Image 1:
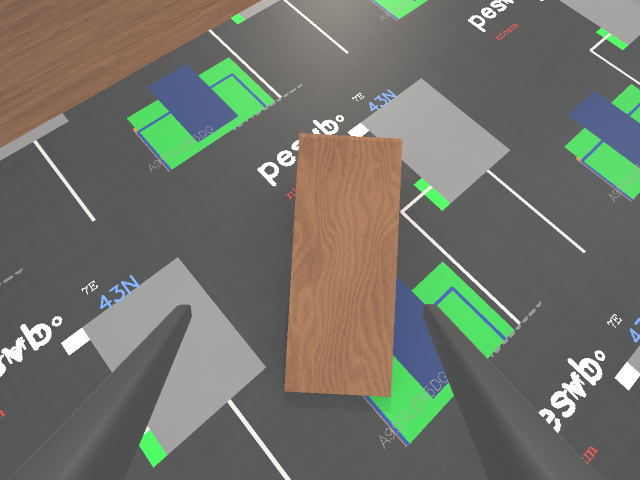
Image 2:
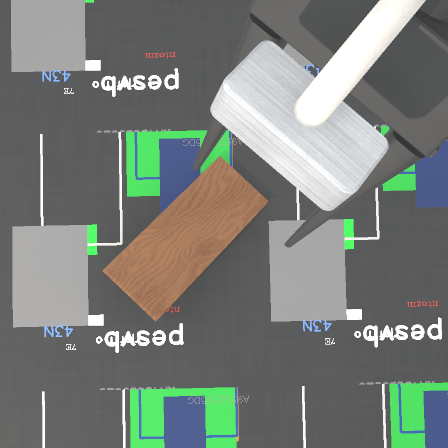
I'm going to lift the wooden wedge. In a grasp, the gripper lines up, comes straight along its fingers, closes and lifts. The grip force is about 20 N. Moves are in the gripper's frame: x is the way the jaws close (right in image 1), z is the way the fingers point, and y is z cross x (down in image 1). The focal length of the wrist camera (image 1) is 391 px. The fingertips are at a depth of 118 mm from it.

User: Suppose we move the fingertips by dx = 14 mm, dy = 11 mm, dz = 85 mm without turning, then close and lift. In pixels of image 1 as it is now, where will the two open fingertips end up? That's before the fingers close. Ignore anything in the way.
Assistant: (267, 235) and (403, 236)

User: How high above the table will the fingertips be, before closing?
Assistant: 13 mm

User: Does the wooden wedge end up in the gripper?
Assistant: Yes

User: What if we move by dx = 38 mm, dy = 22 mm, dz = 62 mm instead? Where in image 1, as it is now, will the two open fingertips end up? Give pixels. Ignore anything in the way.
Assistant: (314, 276) and (461, 277)

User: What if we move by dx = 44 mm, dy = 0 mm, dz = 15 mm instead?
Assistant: (335, 286) and (538, 286)

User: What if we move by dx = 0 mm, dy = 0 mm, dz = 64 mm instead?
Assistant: (230, 231) and (385, 232)

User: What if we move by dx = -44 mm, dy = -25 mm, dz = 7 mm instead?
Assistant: (32, 224) and (276, 225)

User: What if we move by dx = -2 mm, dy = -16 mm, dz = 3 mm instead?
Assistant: (179, 256) and (418, 256)

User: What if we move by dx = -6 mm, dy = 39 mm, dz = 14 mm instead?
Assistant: (198, 379) and (386, 378)

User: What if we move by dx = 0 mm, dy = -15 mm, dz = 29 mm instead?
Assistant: (209, 227) and (406, 228)

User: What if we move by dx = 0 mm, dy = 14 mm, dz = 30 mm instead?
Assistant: (217, 298) and (398, 298)
